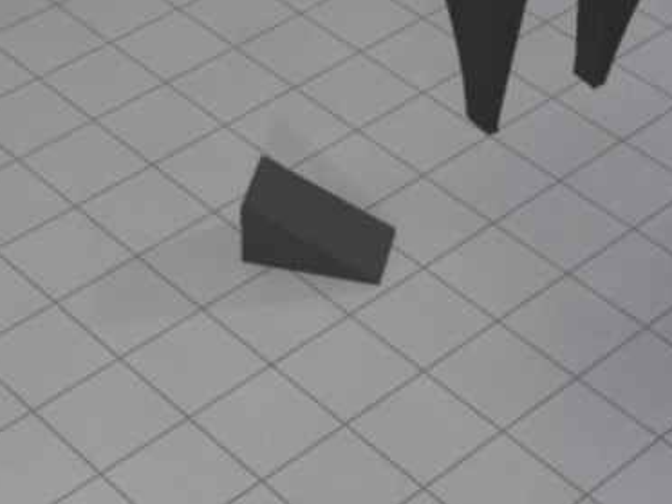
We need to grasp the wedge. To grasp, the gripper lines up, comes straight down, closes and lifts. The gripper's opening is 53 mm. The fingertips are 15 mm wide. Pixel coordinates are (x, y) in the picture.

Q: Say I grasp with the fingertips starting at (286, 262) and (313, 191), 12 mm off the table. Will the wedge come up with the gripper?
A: Yes.
